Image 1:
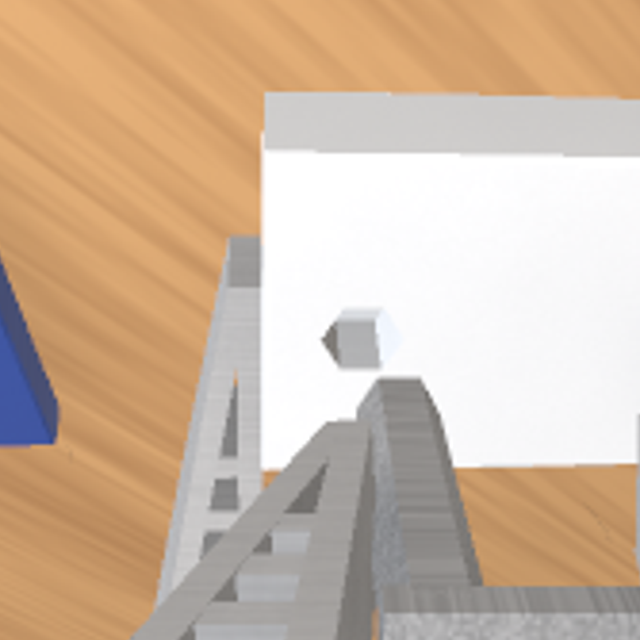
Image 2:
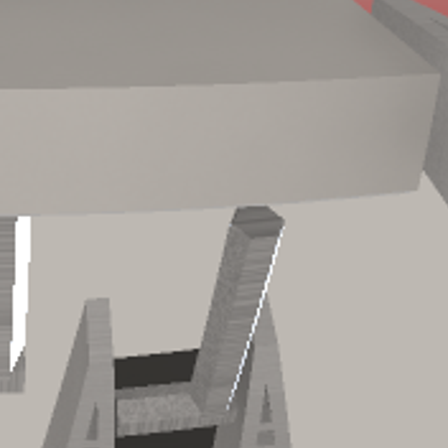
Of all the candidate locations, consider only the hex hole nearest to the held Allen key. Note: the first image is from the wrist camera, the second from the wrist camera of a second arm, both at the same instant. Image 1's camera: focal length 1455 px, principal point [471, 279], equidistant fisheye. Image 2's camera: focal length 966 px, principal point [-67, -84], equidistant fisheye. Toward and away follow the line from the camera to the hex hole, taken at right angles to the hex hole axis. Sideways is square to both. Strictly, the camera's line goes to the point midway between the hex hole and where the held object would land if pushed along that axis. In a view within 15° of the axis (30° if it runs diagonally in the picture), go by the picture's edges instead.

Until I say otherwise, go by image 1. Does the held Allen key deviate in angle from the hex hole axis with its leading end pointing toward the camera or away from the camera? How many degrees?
16 degrees away
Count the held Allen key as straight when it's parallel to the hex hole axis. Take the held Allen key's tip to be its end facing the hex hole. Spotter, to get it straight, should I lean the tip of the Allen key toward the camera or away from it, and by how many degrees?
Toward the camera, 16°
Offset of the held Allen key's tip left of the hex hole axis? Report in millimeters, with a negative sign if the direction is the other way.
-3
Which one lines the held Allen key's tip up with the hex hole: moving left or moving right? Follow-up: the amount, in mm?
3 mm left
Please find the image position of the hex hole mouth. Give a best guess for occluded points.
[362, 340]
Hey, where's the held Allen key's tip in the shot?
[397, 409]
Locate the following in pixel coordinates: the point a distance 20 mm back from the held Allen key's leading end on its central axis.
[411, 490]
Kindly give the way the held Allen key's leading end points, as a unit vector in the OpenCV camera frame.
[-0.11, -0.27, 0.96]
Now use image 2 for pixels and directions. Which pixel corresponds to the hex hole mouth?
[289, 135]
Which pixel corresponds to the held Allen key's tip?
[257, 221]
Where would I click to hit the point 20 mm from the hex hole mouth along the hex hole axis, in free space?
[269, 260]
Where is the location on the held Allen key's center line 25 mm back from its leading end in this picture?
[229, 328]
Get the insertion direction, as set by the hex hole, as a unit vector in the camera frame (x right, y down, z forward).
[0.00, -0.97, -0.23]
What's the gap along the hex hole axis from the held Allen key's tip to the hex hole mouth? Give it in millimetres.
14 mm
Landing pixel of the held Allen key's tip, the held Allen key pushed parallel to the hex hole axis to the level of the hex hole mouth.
[270, 134]
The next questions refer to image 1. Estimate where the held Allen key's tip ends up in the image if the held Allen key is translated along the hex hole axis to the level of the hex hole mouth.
[385, 335]
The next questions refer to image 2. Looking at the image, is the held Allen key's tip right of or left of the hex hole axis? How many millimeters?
3 mm left
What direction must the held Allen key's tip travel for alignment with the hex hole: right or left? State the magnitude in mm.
3 mm right
